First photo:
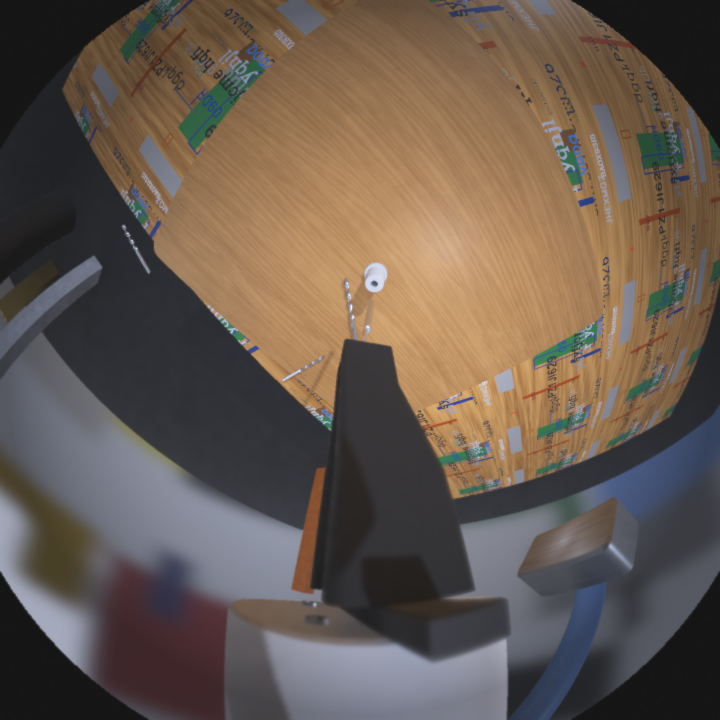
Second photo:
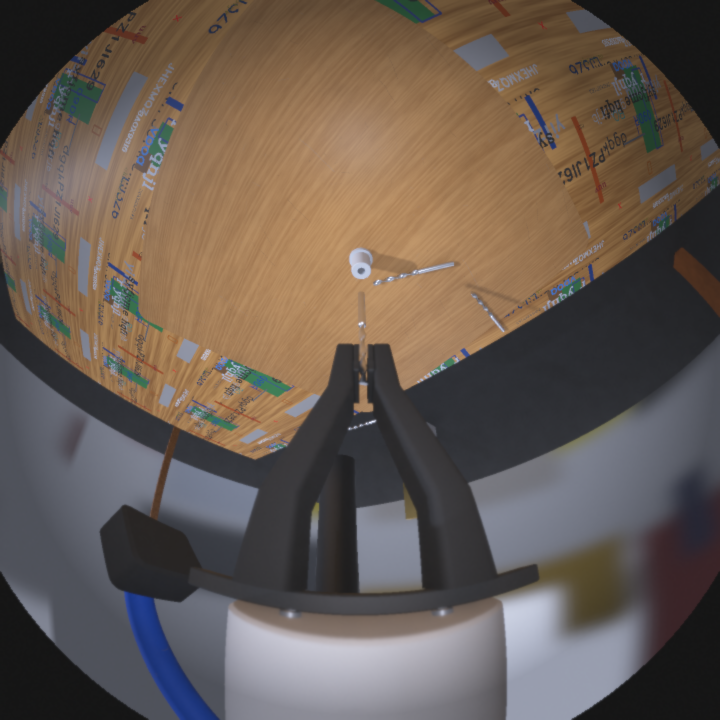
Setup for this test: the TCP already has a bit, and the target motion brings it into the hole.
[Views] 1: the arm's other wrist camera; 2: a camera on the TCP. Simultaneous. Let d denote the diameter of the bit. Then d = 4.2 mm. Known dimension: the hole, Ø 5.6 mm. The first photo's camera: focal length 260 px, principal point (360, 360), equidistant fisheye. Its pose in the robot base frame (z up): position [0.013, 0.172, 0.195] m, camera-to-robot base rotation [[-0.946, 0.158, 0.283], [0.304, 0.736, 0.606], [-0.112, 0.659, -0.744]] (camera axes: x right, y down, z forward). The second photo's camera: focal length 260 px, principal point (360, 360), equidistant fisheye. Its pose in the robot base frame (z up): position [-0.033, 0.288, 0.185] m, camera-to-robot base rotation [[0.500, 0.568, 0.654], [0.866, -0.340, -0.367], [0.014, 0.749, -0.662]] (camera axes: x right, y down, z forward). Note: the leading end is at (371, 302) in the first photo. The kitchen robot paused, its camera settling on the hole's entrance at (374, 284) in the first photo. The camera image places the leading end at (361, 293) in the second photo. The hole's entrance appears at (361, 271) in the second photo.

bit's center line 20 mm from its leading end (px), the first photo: (368, 319)
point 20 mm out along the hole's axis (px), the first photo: (372, 296)
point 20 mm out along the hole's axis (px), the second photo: (361, 285)
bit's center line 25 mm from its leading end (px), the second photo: (362, 319)
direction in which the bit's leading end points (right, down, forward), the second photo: [-0.01, -0.75, 0.66]
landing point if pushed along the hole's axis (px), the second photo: (360, 271)
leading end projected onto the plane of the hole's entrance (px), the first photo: (374, 283)
